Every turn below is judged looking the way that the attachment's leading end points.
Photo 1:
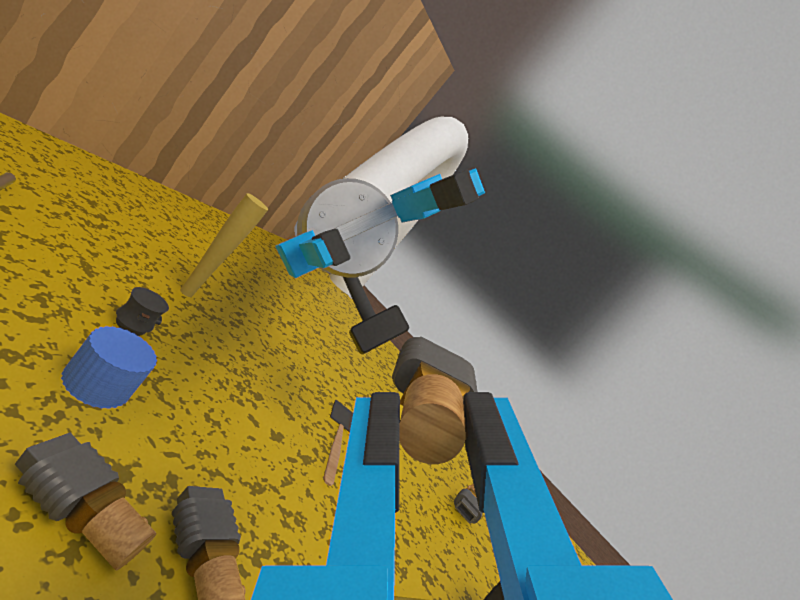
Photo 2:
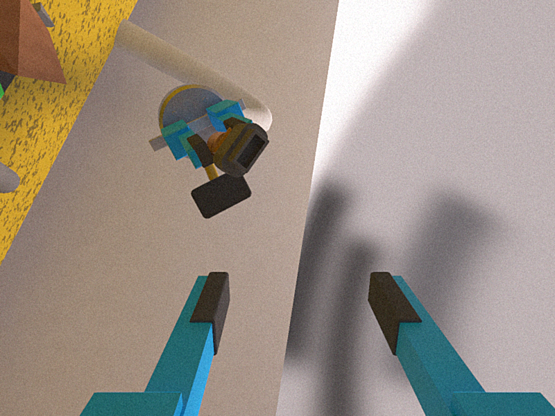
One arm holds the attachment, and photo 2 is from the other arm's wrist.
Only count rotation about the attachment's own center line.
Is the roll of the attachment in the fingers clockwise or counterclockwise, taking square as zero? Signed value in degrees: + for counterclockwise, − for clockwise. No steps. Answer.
-27
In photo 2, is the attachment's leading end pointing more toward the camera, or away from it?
Toward
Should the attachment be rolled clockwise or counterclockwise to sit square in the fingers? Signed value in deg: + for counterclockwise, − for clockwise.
27
